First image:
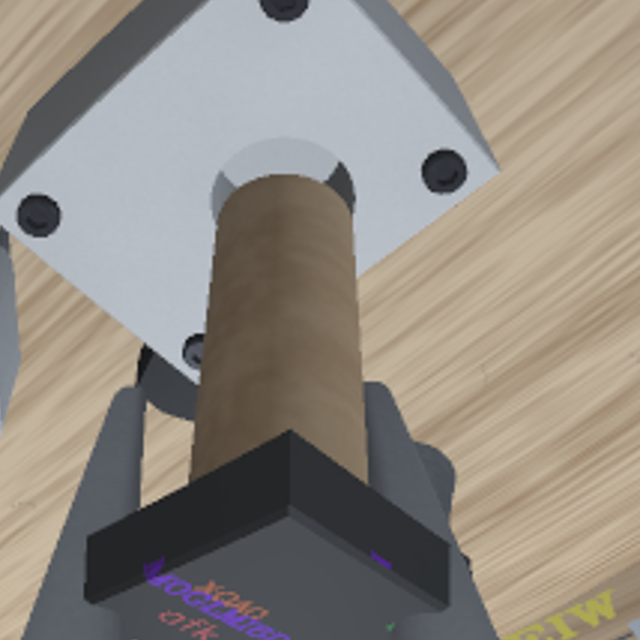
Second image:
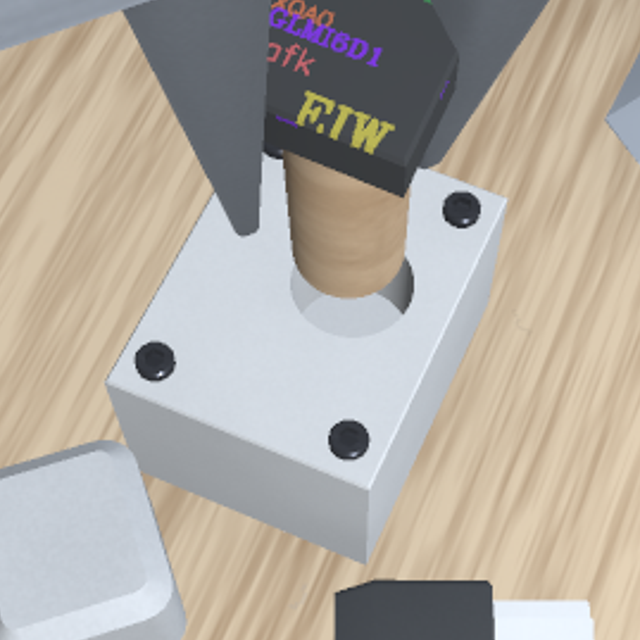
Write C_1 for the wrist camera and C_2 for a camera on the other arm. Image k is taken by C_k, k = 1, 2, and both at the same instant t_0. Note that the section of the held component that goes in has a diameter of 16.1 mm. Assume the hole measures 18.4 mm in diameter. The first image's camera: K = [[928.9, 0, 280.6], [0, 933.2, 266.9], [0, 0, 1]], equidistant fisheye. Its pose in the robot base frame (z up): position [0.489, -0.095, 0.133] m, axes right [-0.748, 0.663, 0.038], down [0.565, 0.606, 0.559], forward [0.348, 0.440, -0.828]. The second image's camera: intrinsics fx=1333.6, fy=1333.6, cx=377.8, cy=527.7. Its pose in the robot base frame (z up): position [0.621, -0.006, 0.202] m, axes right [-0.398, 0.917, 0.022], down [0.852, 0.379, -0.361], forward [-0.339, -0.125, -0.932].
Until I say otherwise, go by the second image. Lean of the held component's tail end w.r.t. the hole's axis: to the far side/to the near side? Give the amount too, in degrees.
7 deg to the near side
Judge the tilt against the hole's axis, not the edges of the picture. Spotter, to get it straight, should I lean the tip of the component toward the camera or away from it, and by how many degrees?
Toward the camera, 7°
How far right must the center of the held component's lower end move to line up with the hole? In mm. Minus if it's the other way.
+0.6
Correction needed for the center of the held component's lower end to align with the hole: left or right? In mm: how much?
0.6 mm right
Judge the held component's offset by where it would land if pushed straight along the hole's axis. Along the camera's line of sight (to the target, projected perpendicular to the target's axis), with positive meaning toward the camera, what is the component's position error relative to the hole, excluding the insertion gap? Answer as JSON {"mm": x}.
{"mm": -1.0}
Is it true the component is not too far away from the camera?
No
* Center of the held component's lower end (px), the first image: [285, 229]
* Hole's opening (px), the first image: [283, 202]
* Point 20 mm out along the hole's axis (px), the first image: [290, 295]
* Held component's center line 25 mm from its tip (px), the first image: [281, 388]
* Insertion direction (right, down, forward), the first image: [-0.04, -0.56, 0.83]
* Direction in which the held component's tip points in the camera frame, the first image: [0.02, -0.65, 0.76]
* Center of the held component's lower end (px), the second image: [348, 245]
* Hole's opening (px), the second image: [352, 282]
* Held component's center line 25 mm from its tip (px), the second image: [348, 156]
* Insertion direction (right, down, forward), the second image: [-0.02, 0.36, 0.93]
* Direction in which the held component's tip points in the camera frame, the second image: [-0.02, 0.24, 0.97]
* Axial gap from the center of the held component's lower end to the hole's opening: 8.3 mm
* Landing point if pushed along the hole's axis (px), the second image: [348, 277]
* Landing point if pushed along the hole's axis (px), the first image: [282, 194]
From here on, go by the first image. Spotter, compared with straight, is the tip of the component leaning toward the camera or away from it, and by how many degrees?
Toward the camera, 6°
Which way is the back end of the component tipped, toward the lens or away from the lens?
Away from the lens
